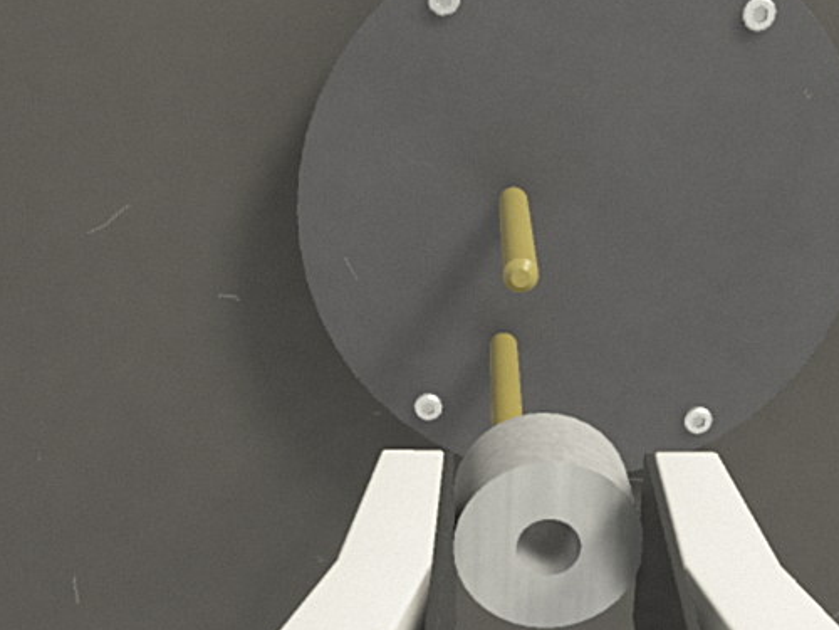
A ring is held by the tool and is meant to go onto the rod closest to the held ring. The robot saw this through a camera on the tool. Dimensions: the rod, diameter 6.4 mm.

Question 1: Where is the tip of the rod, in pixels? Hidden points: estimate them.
(520, 278)
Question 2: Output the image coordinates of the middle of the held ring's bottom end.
(540, 492)
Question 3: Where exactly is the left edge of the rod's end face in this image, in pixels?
(511, 279)
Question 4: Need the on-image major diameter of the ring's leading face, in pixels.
174 px
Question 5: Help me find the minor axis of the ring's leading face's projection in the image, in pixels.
153 px
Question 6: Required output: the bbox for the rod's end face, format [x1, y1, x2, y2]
[511, 268, 530, 287]
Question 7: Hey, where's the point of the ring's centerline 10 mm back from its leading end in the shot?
(546, 533)
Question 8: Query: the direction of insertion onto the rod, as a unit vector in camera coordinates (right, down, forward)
[0.02, -0.44, 0.90]
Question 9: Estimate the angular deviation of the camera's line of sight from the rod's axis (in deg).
17°
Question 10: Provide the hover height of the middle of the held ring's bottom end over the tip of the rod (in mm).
82.0 mm
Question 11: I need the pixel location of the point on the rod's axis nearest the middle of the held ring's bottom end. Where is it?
(542, 487)
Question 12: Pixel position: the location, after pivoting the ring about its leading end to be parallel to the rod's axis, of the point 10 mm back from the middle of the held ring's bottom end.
(544, 534)
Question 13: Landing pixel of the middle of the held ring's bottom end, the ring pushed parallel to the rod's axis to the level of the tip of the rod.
(519, 281)
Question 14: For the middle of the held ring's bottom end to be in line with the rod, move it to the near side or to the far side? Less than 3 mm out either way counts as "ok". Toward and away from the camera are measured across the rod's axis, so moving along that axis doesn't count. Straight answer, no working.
ok
